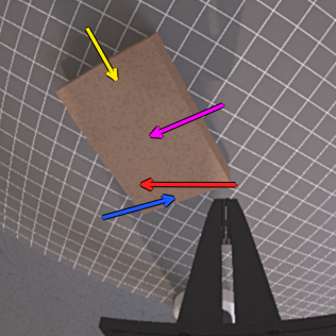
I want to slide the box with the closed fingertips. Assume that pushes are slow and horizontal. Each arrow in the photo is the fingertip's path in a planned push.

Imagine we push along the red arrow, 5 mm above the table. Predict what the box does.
It slides, and turns clockwise by about 20° (seen from above).
